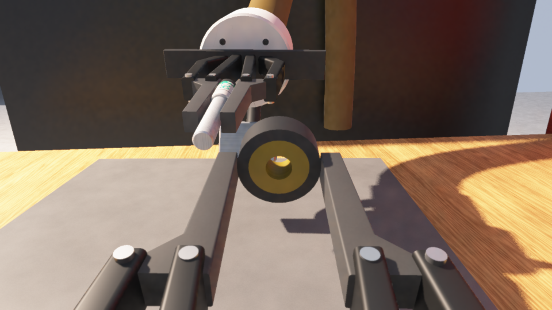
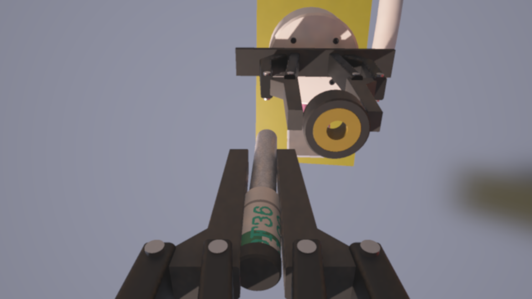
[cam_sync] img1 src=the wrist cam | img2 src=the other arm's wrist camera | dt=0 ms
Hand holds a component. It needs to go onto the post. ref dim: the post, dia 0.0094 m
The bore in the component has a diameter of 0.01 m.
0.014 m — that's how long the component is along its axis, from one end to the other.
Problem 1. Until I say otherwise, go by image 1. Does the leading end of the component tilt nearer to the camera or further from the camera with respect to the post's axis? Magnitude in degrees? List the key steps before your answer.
Leading end at [278, 151]
10 mm back along its center line: [278, 163]
If it were straight, that would be at [278, 163]
The difference has a component of 0.1 px further from the camera
At about 2.32 px/mm, that's 0.1 / 2.32 = 0.0 mm
Its back end leans asin(0.0 / 10) = 0° that way
So: 0°
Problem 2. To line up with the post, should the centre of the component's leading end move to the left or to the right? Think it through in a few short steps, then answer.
Leading end at [278, 151], post at [202, 141]
Gap along the axis ≈ 8.6 mm
Pushed straight on, it lands at [279, 142]
Its miss has a component of 74.6 px to the right
Scale that way ≈ 2.33 px/mm
Offset = 74.6 / 2.33 = 32.0 mm
So: Left
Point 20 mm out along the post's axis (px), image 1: [192, 163]
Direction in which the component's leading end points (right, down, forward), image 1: [0.02, -0.46, 0.89]
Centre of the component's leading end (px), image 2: [337, 130]
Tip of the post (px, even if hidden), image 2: [266, 138]
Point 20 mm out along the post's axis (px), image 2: [268, 121]
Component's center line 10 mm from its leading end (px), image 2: [334, 122]
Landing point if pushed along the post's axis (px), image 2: [339, 138]
